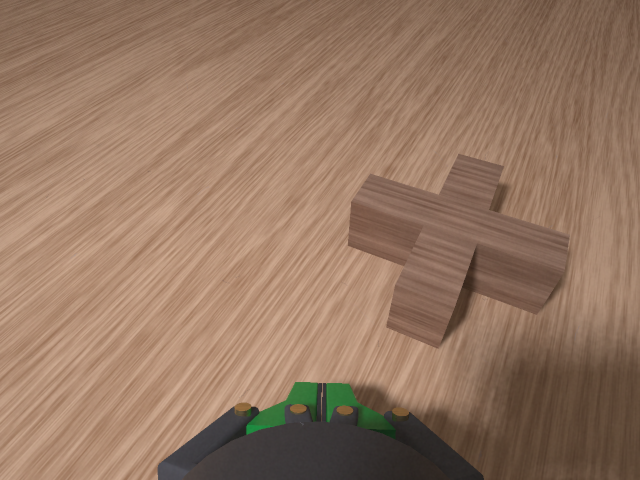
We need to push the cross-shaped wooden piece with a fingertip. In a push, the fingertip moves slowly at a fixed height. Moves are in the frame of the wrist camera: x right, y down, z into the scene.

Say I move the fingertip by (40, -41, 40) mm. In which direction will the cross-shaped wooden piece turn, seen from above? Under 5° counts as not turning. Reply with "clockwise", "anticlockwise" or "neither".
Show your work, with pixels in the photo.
The push goes from (321, 412) to (417, 276).
In the photo, it goes mostly up.
The center of mass is at (449, 240). Projected to the push's height, it's at (453, 226).
The push's line passes through the center of mass.
Pushing up, through the center of mass, slides it with almost no turn.
Answer: neither

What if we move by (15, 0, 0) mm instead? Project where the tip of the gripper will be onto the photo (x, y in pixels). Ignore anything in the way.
(366, 412)

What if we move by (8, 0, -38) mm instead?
(356, 475)
